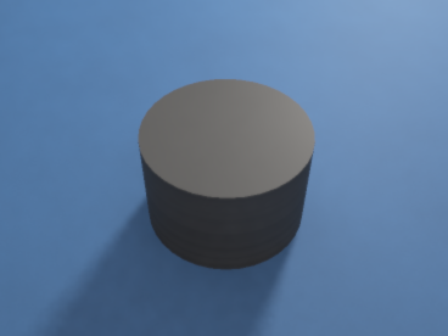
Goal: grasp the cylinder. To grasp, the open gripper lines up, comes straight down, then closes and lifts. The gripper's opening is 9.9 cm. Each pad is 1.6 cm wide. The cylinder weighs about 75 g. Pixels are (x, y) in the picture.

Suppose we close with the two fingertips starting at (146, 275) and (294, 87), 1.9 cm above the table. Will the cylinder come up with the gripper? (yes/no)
yes
